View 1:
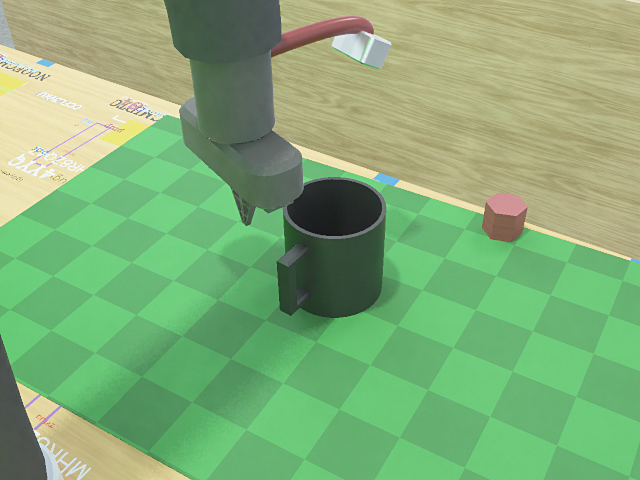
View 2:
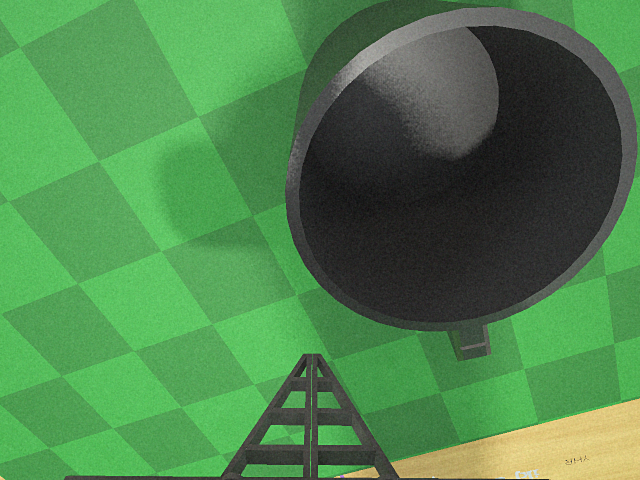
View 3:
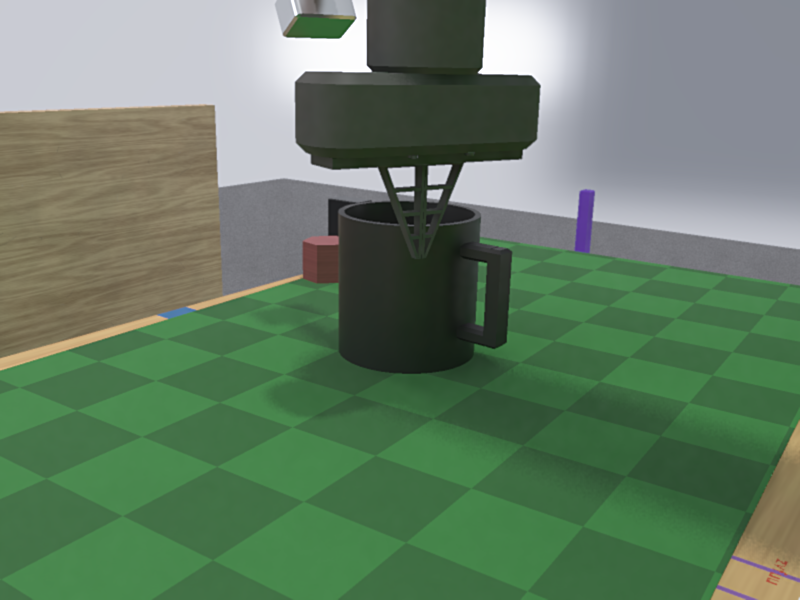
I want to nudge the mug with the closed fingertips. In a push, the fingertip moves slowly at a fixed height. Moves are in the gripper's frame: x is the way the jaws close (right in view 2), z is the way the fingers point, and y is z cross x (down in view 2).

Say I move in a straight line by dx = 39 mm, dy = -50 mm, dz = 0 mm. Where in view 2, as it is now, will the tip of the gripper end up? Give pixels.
(446, 234)

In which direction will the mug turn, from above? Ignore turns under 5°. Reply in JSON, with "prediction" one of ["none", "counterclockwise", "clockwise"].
{"prediction": "counterclockwise"}
